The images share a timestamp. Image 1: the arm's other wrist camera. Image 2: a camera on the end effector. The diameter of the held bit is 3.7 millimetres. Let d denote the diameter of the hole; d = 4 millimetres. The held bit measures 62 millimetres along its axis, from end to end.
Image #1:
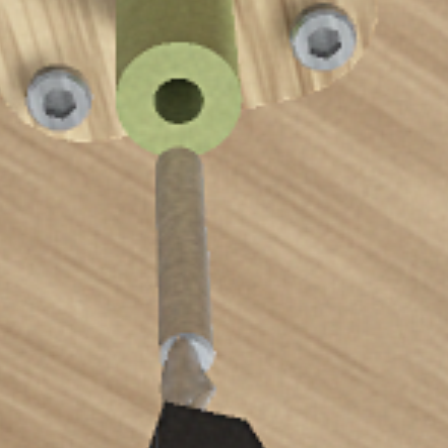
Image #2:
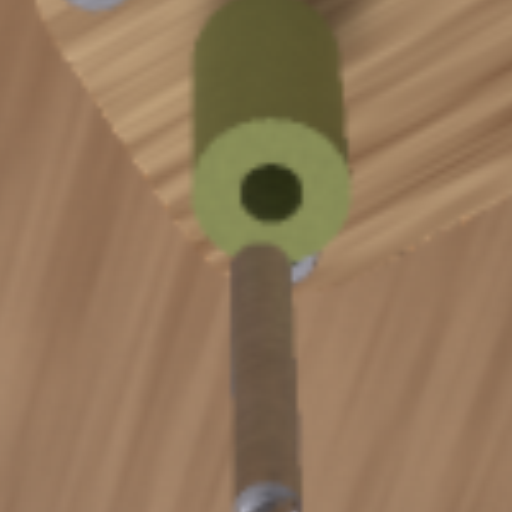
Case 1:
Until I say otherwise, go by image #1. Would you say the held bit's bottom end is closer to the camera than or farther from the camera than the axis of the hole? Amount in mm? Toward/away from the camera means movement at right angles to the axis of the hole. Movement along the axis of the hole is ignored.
farther, 1 mm
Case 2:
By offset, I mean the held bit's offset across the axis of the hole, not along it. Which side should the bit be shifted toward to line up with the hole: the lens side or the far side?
the lens side
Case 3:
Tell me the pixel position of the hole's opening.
(178, 101)
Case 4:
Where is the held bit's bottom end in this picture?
(178, 166)
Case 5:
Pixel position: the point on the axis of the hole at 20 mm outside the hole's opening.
(184, 221)
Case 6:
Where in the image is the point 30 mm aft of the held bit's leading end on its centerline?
(187, 374)
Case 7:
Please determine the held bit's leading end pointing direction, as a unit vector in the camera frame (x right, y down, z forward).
[-0.03, -0.62, 0.78]
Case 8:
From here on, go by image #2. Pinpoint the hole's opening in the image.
(271, 193)
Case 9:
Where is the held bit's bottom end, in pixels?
(260, 266)
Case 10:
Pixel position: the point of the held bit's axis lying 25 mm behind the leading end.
(267, 485)
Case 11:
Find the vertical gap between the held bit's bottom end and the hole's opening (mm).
10 mm
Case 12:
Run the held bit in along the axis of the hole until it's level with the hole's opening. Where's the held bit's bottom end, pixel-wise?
(258, 194)
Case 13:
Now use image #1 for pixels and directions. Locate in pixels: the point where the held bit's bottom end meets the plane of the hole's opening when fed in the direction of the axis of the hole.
(176, 110)
